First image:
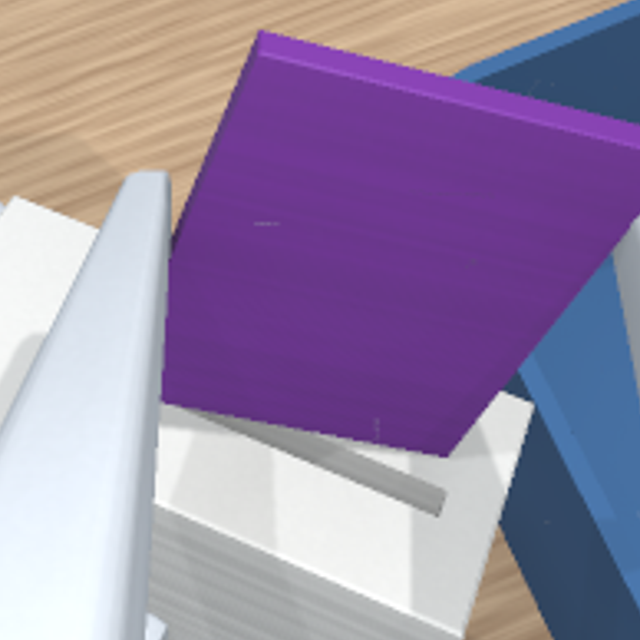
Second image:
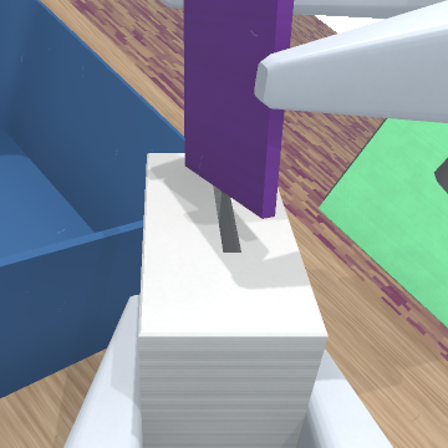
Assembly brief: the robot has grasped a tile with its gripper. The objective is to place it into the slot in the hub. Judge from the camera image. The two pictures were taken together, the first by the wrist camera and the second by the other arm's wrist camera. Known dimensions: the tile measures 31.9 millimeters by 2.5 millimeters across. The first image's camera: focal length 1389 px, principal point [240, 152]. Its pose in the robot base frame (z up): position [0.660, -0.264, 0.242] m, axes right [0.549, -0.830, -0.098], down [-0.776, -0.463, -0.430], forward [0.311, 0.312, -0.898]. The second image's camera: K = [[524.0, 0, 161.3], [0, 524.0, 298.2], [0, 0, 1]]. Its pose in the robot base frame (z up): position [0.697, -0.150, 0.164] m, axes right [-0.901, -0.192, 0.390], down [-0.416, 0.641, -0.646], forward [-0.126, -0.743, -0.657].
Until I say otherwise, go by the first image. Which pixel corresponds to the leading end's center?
[283, 416]

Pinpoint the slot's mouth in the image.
[277, 434]

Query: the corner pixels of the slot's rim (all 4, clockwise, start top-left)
[126, 356], [447, 490], [438, 517], [112, 379]

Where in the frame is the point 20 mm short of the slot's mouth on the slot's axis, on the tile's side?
[312, 297]

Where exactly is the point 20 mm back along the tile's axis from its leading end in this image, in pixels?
[360, 287]

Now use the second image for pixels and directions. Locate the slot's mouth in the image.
[223, 202]

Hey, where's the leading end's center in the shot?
[224, 188]

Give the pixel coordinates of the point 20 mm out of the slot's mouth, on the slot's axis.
[232, 96]

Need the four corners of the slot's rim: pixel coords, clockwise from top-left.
[209, 163], [223, 163], [241, 252], [223, 252]

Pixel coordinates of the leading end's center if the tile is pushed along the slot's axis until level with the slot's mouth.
[222, 202]

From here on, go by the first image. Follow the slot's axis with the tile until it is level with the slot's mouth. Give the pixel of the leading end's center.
[278, 433]

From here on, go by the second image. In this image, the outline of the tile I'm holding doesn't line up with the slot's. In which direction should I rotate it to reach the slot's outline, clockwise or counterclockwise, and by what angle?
Clockwise, 21°.

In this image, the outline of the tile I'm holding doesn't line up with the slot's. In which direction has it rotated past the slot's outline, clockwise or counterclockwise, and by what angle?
Counterclockwise, 21°.

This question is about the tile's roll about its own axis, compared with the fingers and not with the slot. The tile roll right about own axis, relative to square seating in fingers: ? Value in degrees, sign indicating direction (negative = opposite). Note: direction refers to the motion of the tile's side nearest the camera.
-1

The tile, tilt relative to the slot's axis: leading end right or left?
right

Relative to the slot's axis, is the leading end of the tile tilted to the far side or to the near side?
near side
